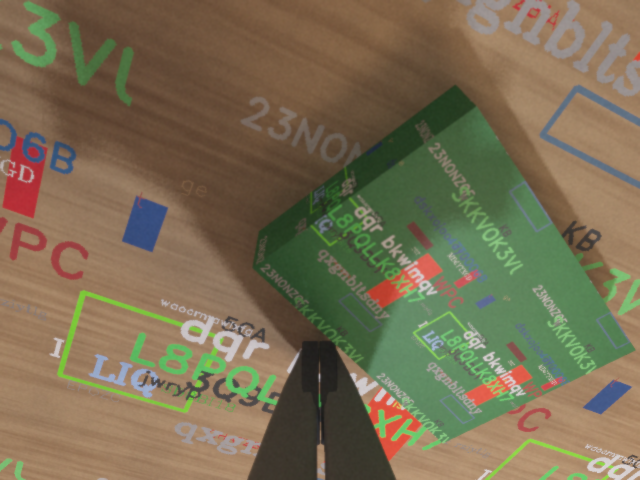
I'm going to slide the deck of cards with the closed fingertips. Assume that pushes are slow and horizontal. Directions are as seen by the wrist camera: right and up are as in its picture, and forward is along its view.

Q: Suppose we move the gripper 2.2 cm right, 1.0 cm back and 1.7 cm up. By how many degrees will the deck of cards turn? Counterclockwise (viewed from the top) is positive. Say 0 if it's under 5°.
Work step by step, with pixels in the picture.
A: The push goes from (319, 360) to (389, 314).
In the picture, it goes mostly right.
The center of mass is at (448, 291). Projected to the push's height, it's at (444, 282).
The push's line passes through the center of mass.
Pushing right, through the center of mass, slides it with almost no turn.
Answer: 0

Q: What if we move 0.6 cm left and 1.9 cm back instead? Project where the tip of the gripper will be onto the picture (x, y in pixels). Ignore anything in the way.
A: (298, 376)
